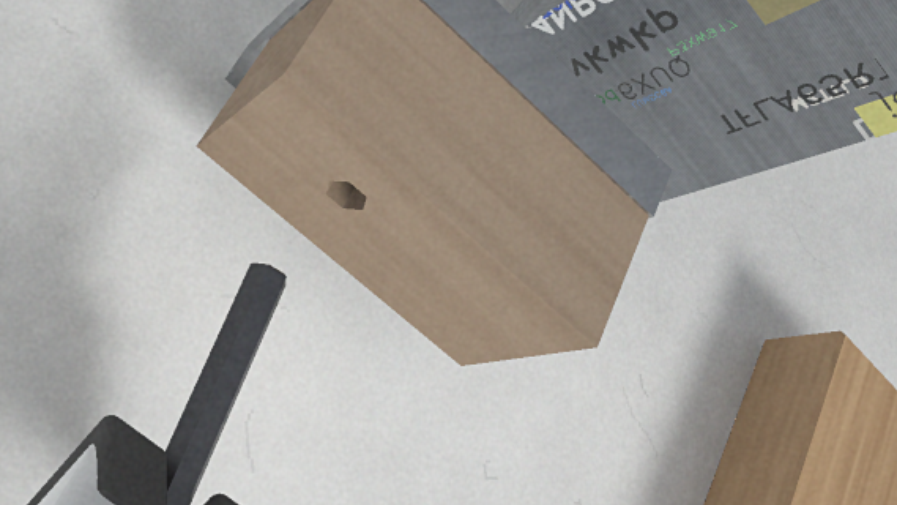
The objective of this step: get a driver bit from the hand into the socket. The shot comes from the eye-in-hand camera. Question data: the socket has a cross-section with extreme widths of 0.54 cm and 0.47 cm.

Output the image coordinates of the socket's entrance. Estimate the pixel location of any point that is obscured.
[345, 195]

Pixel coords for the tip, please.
[269, 272]

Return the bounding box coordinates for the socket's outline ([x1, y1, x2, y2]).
[326, 180, 366, 209]

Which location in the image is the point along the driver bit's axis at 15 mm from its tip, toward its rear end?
[216, 391]

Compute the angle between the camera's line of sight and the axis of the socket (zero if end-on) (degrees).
56

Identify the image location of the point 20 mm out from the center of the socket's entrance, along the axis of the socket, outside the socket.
[265, 333]

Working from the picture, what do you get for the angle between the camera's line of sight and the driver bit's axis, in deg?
68

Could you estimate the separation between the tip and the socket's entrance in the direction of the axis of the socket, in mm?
12.7

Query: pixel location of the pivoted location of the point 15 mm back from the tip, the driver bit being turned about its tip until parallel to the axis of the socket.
[203, 381]

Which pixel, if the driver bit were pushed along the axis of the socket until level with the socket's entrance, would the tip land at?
[319, 189]

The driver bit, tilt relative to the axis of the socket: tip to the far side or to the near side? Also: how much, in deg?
5 degrees to the near side

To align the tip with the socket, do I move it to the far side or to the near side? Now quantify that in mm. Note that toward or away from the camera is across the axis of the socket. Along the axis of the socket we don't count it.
1.5 mm to the near side
